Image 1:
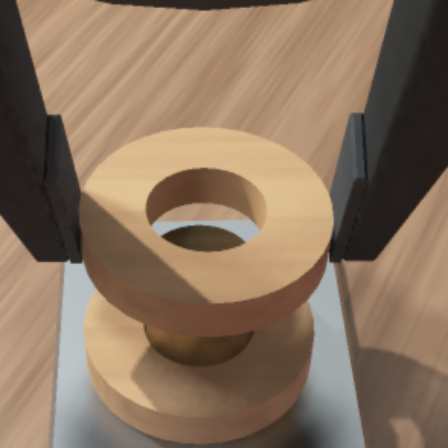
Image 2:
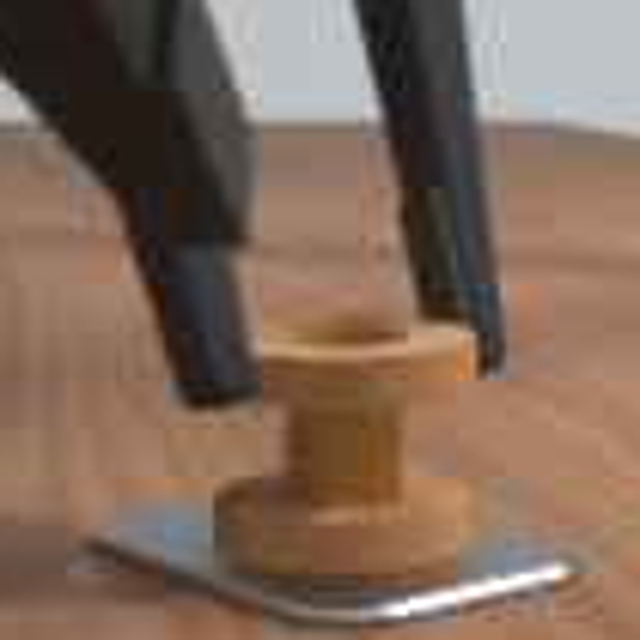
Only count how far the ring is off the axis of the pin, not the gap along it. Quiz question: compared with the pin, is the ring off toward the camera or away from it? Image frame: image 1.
Away from it
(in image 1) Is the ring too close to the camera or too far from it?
Too far
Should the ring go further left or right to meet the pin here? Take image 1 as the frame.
left
